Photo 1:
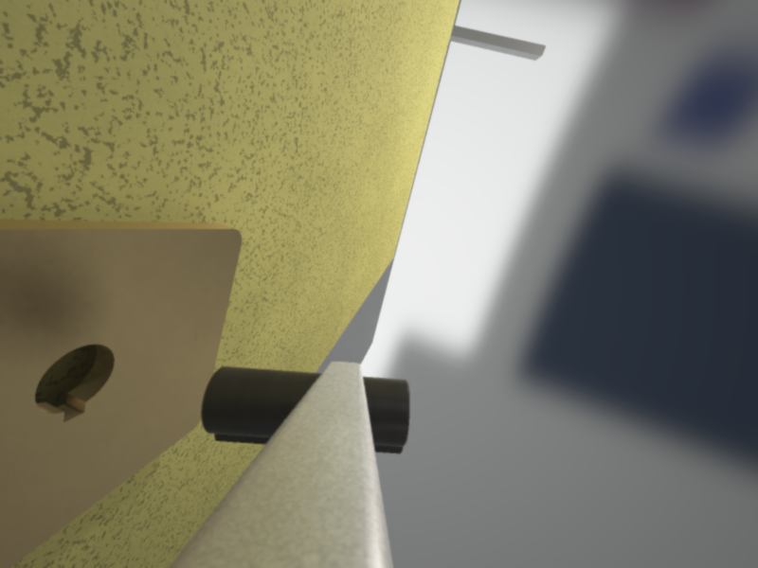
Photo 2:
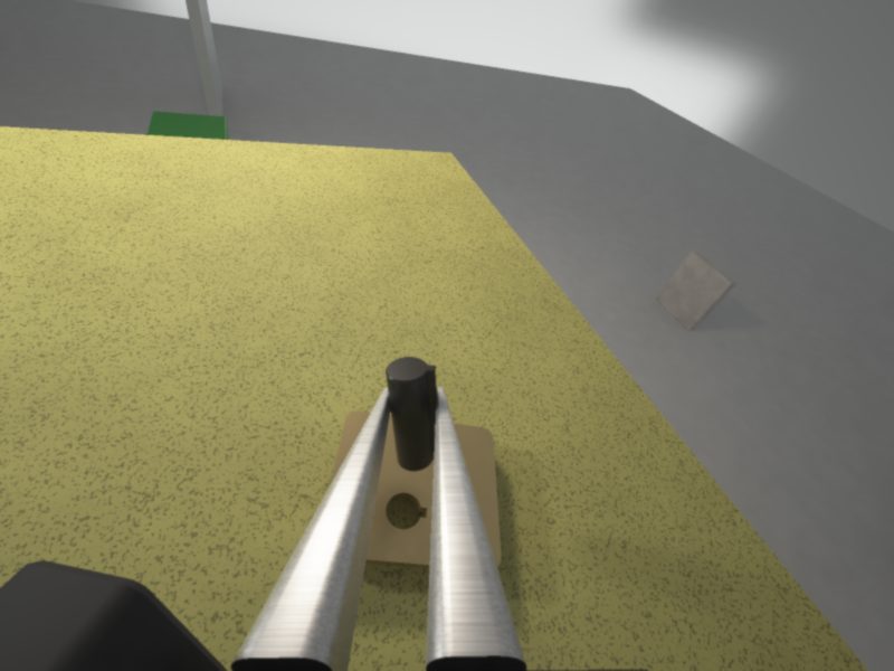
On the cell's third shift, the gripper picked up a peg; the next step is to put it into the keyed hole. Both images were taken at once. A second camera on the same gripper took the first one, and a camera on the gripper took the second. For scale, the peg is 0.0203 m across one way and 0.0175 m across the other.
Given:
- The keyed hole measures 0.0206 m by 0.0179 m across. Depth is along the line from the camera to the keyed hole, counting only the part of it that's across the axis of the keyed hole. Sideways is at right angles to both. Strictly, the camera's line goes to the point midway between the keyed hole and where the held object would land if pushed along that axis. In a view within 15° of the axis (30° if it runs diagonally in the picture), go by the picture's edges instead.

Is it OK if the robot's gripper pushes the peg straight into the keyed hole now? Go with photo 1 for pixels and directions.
No. Tilt the peg's rear end 19° toward the bottom of the picture, pivoting on its leading end. Move the peg 9 mm toward the bottom of the picture and 11 mm to the near side. Then push it straight in.
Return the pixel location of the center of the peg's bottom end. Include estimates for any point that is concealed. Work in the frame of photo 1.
[216, 398]
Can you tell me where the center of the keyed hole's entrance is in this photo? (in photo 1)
[78, 378]
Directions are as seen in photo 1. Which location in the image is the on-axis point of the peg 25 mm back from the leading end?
[307, 405]
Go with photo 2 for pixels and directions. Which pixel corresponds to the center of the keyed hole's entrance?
[403, 510]
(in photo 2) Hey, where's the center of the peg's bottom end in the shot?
[415, 457]
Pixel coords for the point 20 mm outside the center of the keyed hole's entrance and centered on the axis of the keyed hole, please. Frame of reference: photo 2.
[409, 494]
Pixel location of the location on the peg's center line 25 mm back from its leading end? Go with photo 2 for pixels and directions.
[411, 418]
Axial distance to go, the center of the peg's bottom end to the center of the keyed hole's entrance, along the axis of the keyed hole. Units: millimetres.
29 mm
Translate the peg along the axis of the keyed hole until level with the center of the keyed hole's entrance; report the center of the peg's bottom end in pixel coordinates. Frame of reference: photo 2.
[407, 483]
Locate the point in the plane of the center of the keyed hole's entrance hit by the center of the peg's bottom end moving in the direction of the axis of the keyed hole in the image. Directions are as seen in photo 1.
[131, 358]
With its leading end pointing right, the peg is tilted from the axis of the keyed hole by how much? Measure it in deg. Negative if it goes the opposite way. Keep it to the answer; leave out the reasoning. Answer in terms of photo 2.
+16
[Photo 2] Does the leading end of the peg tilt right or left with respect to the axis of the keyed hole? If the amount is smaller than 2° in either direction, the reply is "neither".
Right
